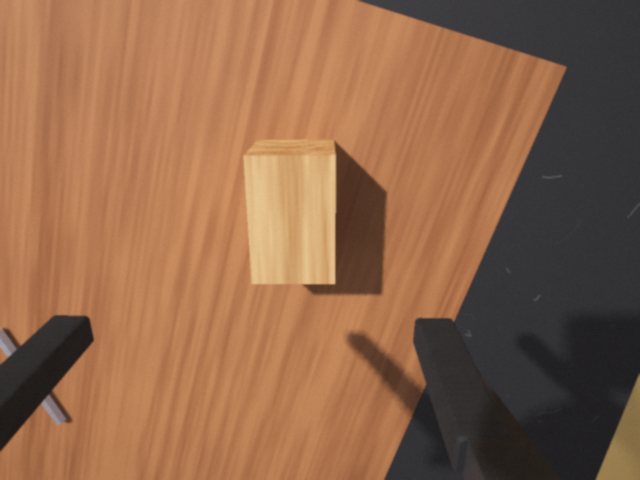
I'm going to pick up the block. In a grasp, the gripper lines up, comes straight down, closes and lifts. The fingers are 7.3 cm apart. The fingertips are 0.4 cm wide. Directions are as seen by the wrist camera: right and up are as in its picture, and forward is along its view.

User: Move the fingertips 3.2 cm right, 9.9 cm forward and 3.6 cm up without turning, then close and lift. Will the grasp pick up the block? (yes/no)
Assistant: no

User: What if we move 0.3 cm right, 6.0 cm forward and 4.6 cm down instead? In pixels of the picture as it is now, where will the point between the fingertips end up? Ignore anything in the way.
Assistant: (284, 424)

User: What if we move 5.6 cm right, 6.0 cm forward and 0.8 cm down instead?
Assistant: (434, 318)

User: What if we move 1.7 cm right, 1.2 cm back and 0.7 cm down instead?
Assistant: (326, 378)

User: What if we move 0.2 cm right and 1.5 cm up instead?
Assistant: (262, 262)

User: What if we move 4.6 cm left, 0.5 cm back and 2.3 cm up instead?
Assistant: (37, 229)

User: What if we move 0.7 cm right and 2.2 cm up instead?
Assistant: (283, 234)

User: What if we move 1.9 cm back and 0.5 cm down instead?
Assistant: (237, 378)

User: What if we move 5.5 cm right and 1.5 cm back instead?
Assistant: (525, 344)
